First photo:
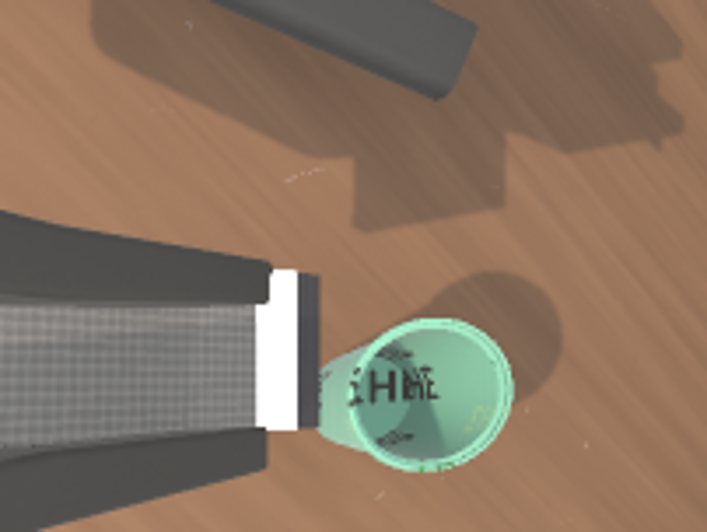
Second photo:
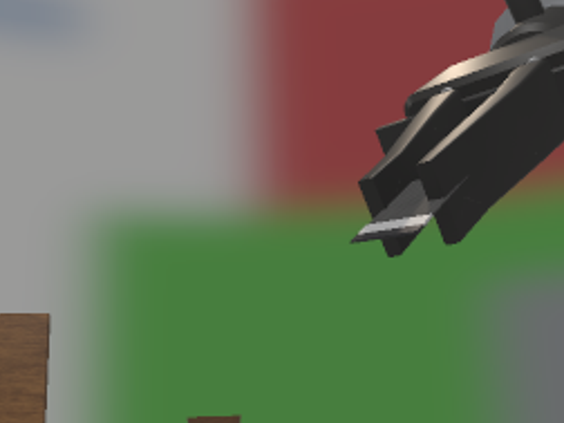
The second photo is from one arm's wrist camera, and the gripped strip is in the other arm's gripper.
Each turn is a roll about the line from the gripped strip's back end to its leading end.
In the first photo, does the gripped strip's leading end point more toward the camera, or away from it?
Away
